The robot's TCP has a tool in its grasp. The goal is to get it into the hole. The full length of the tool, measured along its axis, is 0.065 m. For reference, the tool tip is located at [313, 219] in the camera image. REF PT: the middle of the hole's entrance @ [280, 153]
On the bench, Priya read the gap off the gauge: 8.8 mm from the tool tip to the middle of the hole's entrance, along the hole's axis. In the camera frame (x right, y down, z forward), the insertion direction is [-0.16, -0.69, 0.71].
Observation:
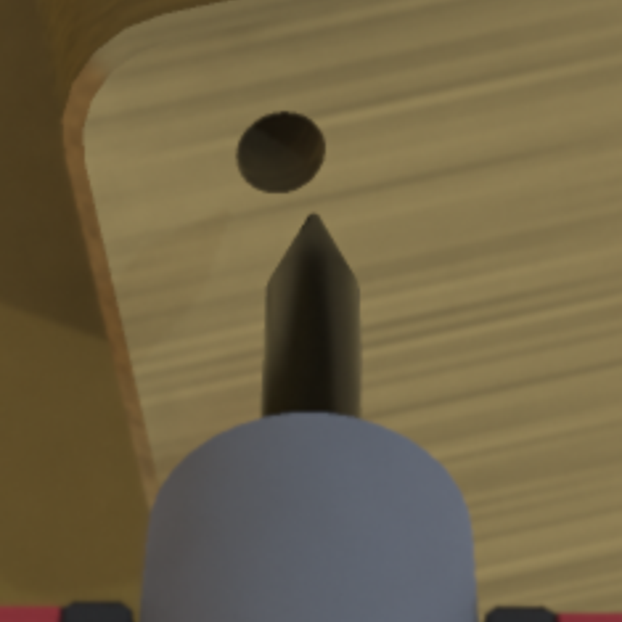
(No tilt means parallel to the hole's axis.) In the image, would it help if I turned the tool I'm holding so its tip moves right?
No

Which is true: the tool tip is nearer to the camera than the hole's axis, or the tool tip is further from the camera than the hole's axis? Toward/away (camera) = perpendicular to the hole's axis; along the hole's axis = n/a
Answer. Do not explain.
nearer

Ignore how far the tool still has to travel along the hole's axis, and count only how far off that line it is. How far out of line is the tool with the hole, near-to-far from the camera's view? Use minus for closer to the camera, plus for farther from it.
-1.6 mm

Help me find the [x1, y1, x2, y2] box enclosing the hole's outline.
[236, 111, 325, 193]

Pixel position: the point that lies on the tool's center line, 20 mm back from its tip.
[309, 513]

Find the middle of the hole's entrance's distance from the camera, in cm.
10.3 cm

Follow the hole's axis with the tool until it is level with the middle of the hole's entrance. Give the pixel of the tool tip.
[280, 119]

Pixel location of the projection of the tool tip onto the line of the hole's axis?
[314, 253]

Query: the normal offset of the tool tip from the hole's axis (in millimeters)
1.7 mm
